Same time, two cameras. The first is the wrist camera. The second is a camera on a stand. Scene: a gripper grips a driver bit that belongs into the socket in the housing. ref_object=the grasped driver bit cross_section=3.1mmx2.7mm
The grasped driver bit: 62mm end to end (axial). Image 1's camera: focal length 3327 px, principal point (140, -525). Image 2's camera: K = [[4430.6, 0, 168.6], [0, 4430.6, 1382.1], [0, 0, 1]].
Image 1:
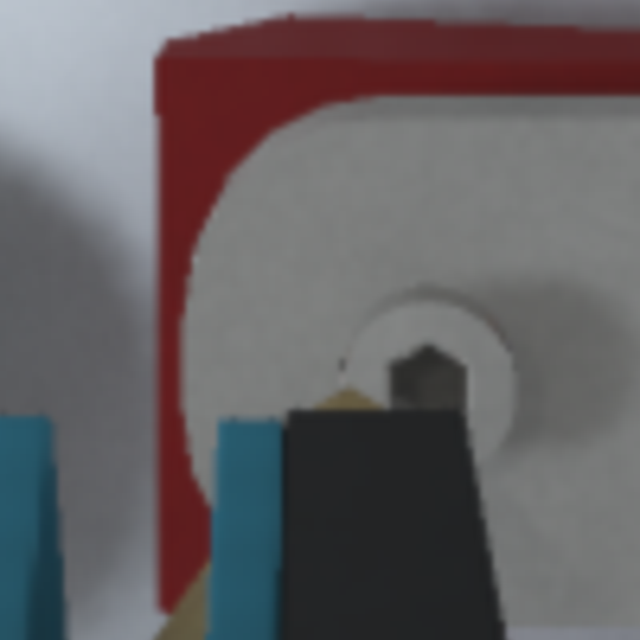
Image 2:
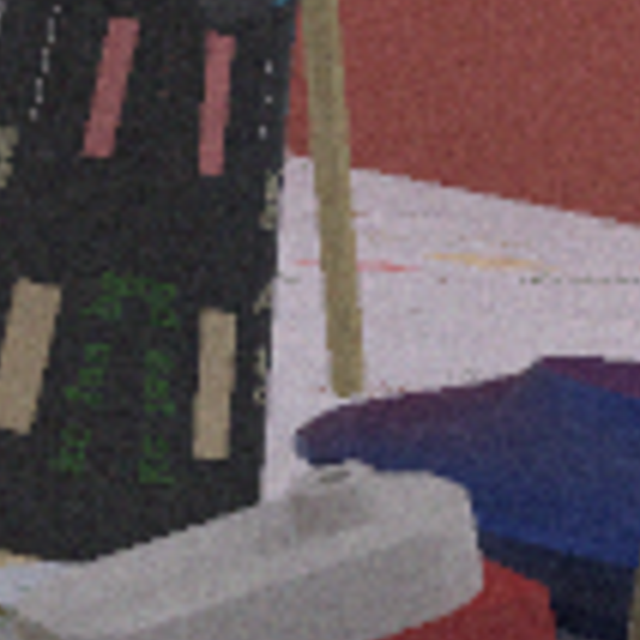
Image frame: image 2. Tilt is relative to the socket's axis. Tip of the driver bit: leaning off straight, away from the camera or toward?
Toward

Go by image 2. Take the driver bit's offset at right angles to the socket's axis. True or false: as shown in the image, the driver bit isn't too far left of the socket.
True

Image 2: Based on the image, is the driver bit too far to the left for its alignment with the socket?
No

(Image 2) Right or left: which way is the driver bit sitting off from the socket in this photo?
right

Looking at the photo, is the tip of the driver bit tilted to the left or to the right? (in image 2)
To the left.

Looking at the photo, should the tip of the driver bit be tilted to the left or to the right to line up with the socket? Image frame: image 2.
To the right.

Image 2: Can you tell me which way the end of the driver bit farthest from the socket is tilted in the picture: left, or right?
Right

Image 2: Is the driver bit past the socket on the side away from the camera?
Yes
